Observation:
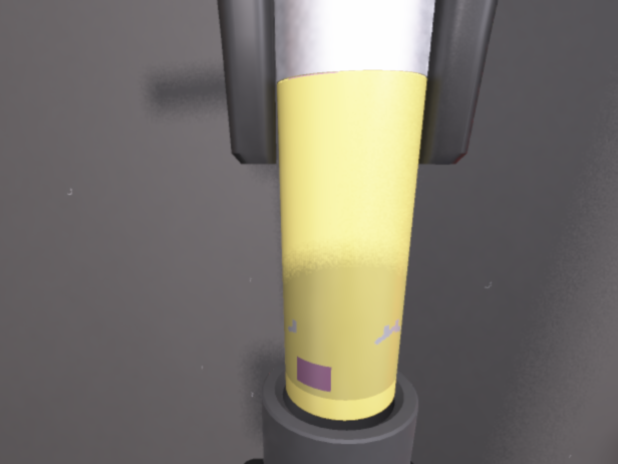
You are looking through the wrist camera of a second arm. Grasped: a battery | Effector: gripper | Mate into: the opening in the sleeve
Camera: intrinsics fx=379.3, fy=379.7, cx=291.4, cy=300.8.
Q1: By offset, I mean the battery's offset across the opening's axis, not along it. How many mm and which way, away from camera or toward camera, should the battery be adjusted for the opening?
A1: 1.9 mm away from the camera.

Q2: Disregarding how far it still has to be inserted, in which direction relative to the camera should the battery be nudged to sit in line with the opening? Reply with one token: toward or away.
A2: away

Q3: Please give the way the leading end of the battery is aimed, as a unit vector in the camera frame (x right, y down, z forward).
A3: [0.02, 0.92, 0.39]

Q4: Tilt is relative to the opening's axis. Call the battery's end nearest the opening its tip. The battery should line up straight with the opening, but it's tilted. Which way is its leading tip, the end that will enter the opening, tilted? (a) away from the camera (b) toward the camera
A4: a

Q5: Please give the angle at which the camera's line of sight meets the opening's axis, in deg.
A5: 56

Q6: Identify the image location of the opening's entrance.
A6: (338, 387)

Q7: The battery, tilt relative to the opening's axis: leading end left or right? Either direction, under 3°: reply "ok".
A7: ok

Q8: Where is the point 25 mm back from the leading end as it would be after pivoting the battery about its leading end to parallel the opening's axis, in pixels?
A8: (347, 240)

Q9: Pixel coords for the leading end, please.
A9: (339, 385)

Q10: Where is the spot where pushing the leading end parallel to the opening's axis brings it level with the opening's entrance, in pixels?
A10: (338, 393)

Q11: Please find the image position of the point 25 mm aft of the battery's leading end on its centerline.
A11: (344, 241)

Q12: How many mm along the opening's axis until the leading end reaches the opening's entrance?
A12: 1.6 mm
